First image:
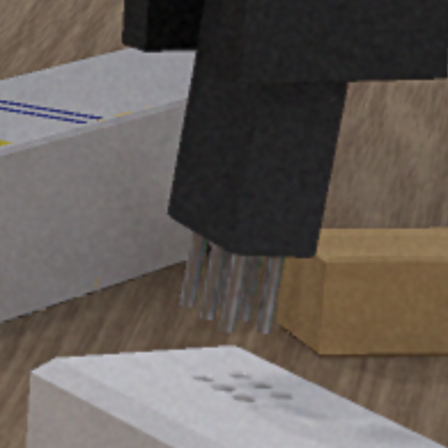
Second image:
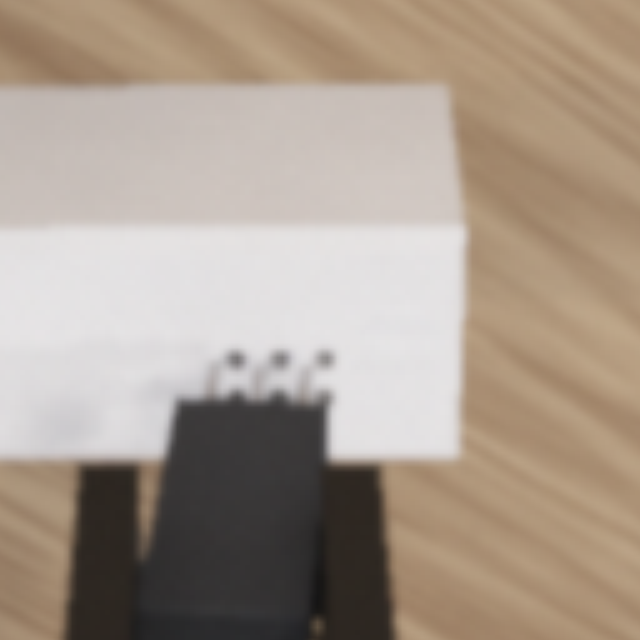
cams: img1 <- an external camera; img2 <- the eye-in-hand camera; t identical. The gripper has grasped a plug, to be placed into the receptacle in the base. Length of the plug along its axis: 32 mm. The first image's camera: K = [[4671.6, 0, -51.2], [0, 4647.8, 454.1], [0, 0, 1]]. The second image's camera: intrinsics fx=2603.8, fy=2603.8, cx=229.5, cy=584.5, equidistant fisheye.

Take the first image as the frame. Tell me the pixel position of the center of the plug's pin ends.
(225, 318)

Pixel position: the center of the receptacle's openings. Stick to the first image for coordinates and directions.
(242, 386)

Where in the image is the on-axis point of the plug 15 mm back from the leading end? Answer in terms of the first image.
(257, 146)

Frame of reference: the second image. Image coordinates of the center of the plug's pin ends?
(260, 387)

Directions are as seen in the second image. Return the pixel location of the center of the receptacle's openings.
(279, 380)

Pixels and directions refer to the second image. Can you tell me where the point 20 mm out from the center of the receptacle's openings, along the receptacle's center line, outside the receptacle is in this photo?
(276, 516)

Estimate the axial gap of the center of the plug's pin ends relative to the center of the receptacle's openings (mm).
6.5 mm

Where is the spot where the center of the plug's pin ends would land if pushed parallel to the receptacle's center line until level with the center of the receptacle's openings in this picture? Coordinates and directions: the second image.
(262, 347)

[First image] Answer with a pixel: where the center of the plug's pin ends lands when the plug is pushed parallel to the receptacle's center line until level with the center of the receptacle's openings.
(219, 392)

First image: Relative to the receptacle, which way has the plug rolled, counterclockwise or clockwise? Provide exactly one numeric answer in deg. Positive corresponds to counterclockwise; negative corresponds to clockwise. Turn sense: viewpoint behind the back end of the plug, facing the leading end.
-1

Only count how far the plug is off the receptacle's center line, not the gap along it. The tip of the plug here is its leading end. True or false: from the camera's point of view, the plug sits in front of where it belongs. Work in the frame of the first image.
True

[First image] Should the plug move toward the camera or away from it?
away

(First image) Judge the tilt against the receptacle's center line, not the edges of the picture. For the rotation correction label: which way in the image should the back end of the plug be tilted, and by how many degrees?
Left, 6°

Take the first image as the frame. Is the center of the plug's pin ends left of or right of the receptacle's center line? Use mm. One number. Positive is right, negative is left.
-1.9

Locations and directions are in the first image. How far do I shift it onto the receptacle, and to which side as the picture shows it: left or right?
1.9 mm to the right
